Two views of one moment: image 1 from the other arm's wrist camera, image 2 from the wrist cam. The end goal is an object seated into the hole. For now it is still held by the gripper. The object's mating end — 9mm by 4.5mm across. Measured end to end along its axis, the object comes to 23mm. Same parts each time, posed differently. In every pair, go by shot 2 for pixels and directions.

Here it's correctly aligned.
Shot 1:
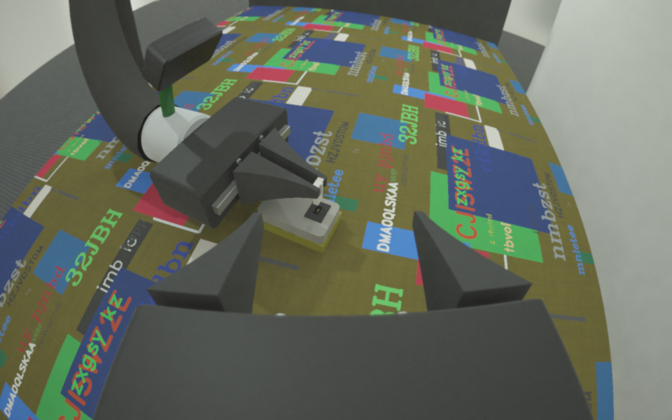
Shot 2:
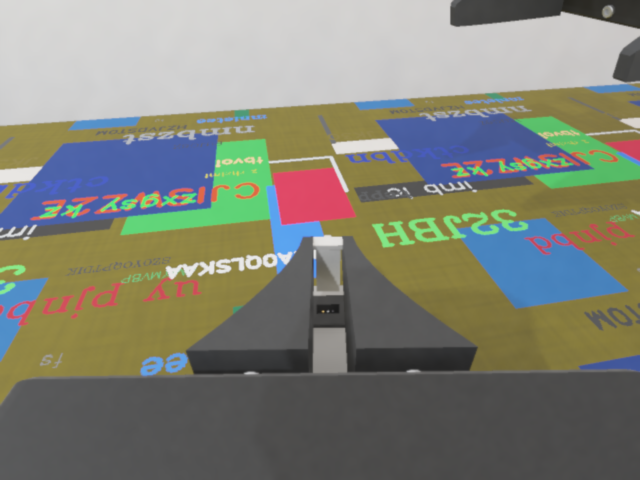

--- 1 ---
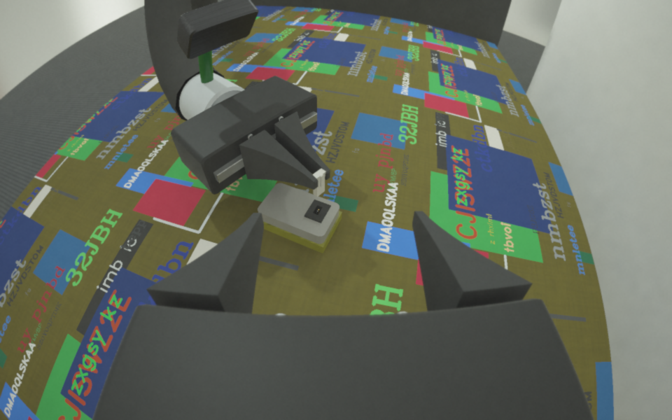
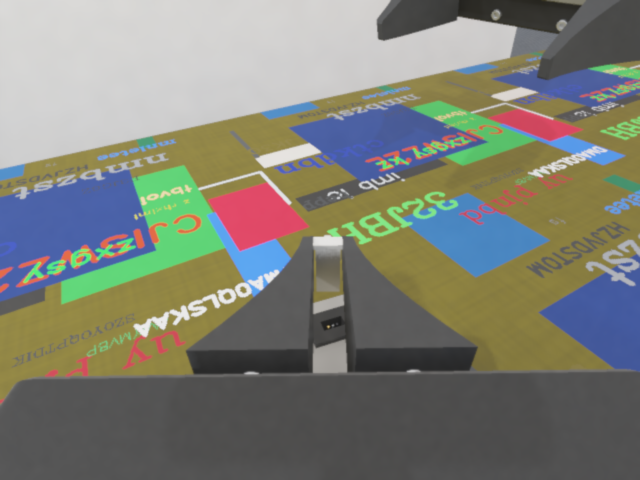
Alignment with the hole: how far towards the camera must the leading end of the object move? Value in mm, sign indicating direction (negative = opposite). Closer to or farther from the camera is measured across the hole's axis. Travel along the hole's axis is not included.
0
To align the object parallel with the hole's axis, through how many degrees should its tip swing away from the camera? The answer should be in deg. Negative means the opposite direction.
0.5
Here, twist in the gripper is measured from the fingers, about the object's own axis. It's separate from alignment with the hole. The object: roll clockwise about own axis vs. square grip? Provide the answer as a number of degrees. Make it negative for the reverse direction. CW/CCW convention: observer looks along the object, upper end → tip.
0.0
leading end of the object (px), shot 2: [328, 288]
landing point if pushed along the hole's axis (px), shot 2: [329, 323]
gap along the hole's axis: 21 mm

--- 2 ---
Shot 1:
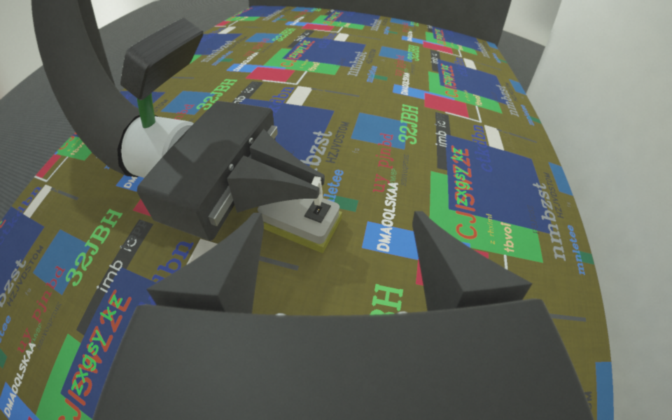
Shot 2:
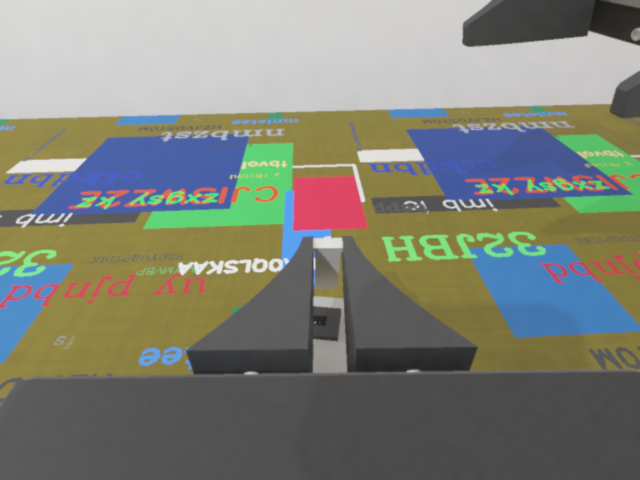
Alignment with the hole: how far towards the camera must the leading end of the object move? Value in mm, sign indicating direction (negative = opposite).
2
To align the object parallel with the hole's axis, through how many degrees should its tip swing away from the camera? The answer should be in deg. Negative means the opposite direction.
-6.5
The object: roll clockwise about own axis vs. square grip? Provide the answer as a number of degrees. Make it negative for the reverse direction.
-1.6
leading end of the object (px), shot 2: [326, 284]
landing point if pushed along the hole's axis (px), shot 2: [326, 315]
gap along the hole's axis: 18 mm
